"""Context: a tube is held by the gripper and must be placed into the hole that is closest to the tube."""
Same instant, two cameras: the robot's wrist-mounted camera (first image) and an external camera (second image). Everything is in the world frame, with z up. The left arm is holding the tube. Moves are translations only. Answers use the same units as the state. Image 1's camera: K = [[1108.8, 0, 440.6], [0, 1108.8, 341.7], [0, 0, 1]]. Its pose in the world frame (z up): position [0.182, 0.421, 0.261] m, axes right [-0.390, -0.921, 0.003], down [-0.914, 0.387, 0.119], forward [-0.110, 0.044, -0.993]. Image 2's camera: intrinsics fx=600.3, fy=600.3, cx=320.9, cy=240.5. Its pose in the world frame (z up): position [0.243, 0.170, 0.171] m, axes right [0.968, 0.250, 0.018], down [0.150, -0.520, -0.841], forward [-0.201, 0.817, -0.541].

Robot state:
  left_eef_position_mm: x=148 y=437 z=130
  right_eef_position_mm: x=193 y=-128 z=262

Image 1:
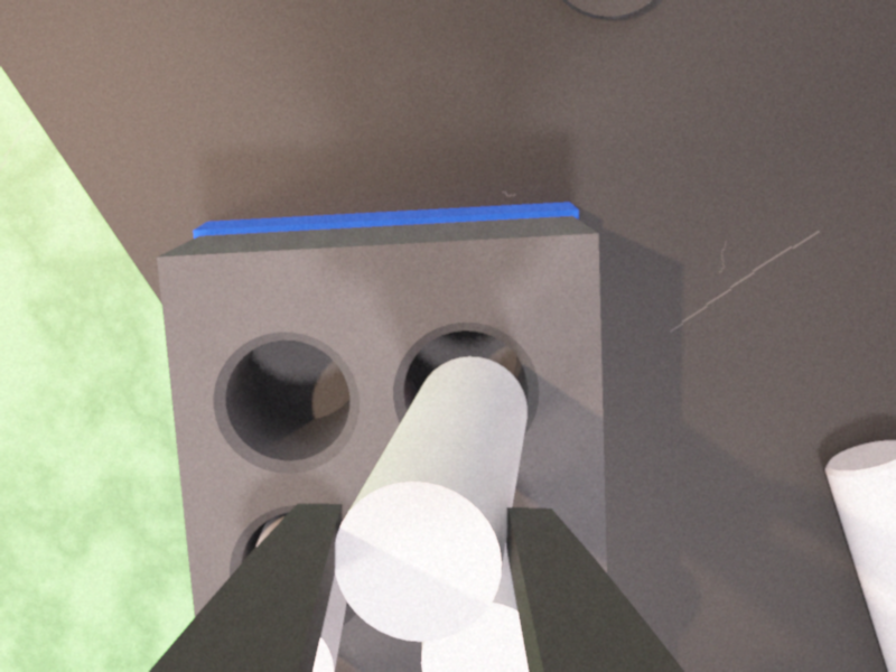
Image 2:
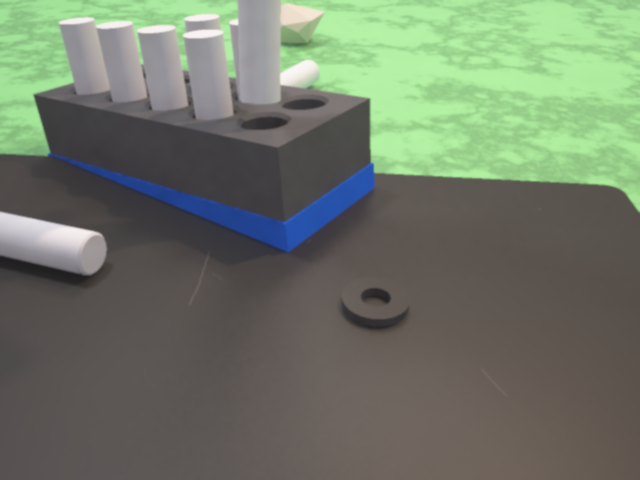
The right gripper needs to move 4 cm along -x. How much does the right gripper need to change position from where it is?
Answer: x=-40 y=0 z=0
